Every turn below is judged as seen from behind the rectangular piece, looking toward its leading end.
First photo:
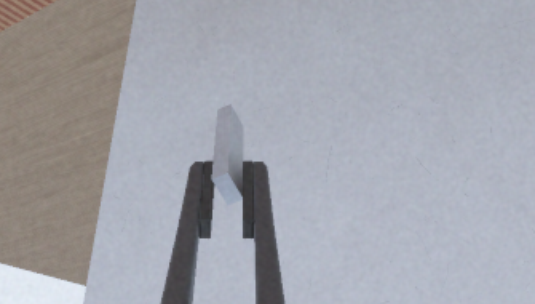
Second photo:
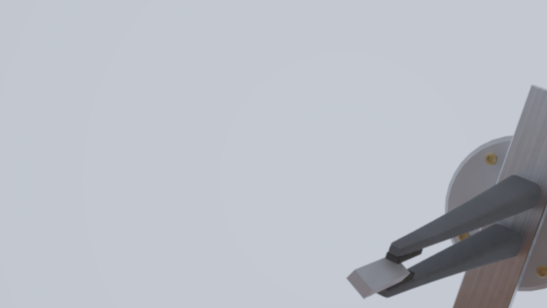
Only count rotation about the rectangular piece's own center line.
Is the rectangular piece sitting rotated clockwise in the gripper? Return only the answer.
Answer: No
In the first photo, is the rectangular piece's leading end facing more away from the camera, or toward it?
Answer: Away
